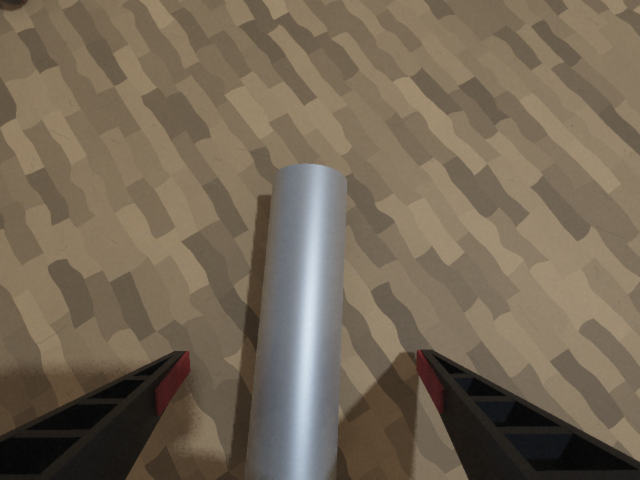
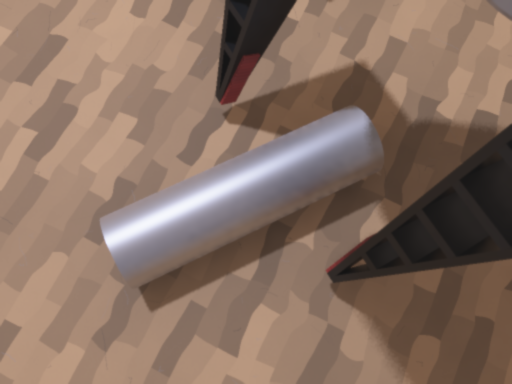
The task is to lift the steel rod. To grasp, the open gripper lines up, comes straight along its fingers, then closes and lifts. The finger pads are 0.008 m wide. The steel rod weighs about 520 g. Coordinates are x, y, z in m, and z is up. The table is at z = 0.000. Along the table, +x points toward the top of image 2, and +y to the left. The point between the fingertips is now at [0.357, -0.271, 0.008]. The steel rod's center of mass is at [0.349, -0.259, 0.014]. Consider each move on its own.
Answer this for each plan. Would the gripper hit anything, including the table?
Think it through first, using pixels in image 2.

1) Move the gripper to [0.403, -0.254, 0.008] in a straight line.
Path of the gripper's tip: [277, 180] to [236, 81]
Height above the table: 0.008 m to 0.008 m
After 0.025 m, a finger hits the steel rod at [324, 194].
Answer: Yes

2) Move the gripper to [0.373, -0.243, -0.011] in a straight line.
Path of the gripper's tip: [277, 180] to [210, 161]
Height above the table: 0.008 m to -0.011 m
After 0.015 m, a finger hits the table at [207, 91].
Answer: Yes
